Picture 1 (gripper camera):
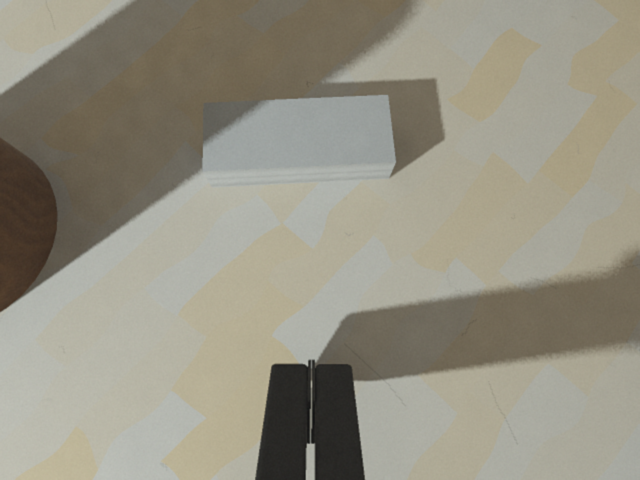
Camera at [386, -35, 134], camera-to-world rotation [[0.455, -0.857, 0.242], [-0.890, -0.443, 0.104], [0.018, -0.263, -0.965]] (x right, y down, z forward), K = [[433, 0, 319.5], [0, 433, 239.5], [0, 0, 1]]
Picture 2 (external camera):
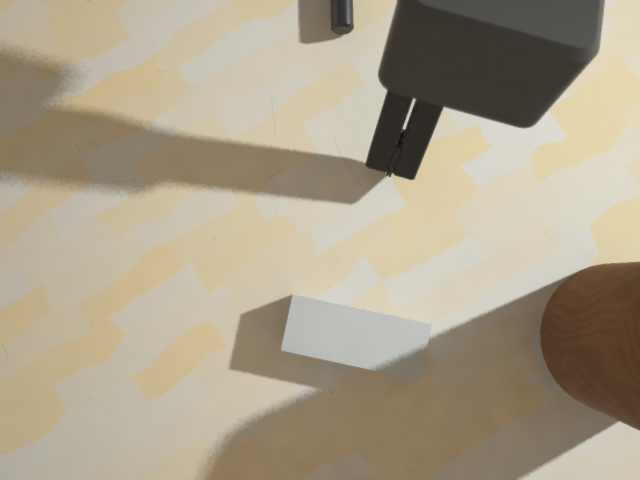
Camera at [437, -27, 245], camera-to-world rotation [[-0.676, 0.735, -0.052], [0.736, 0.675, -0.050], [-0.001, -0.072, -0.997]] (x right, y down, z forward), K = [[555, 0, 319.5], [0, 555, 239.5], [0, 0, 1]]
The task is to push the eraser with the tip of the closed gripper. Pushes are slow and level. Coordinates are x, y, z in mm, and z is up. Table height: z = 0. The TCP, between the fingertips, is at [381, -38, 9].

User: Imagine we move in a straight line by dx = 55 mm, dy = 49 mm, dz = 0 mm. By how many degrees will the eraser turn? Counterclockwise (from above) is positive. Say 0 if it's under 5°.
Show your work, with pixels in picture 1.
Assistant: The push goes from [311, 379] to [254, 146].
In picture 1, it goes mostly up.
The center of mass is at [298, 141].
The push's line passes left of the center of mass.
Pushing up, left of the center of mass, turns it clockwise.
Answer: -24

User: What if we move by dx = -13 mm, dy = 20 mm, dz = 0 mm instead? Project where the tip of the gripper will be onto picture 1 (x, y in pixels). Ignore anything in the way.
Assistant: [225, 391]
